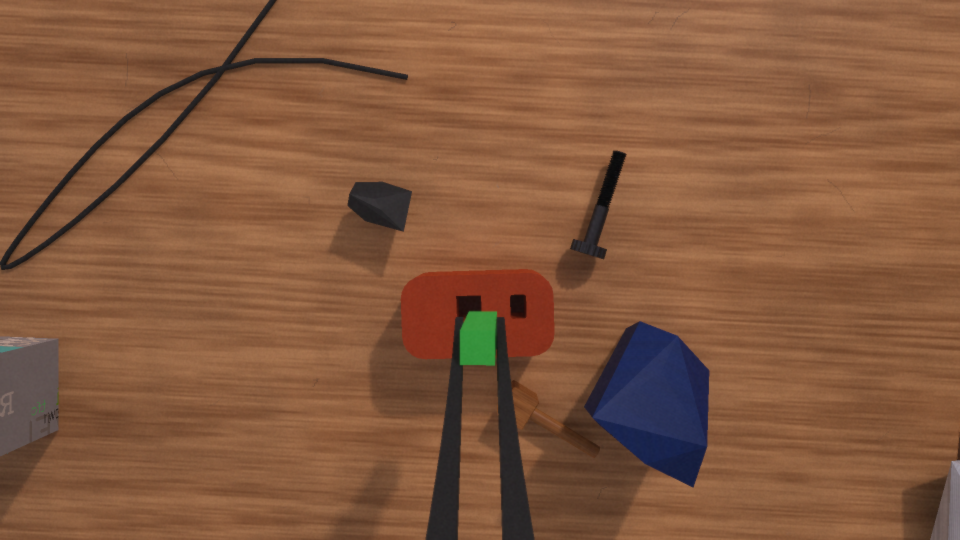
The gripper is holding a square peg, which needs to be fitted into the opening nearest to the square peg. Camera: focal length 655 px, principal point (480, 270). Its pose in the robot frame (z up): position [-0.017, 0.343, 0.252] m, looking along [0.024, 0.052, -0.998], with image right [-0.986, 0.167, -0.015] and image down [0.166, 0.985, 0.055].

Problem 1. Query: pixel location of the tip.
(483, 325)

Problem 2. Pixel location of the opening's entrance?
(468, 308)

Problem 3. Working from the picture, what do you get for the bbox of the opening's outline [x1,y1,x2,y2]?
[456, 295, 481, 320]

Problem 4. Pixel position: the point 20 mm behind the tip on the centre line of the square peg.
(480, 335)

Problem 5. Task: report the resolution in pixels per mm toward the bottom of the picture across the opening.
2.6

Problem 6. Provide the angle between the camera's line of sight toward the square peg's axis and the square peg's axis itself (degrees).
8

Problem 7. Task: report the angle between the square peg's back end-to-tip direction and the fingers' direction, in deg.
31

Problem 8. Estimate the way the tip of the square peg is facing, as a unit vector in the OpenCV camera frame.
[0.04, -0.05, 1.00]

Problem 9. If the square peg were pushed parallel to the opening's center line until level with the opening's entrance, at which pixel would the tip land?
(484, 311)

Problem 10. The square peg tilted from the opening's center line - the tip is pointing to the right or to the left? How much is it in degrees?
1° right

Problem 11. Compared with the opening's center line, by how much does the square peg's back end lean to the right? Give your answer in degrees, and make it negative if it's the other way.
-1

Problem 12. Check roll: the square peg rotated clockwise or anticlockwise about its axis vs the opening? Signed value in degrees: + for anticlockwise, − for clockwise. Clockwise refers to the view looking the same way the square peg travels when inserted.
-2

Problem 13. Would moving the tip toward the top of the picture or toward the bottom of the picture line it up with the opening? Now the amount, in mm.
1.3 mm up

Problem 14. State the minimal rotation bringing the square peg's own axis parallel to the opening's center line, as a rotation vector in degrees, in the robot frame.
[0, -1, 0]

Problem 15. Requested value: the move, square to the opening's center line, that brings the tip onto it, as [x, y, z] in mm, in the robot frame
[5.4, -2.3, 0.0]

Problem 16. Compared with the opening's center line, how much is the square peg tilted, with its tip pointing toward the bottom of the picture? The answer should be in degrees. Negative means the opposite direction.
0

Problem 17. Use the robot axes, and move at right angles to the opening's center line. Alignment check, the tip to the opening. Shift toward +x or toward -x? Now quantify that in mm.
5.4 mm +x

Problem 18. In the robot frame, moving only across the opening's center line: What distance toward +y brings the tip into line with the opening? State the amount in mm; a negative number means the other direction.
-2.3
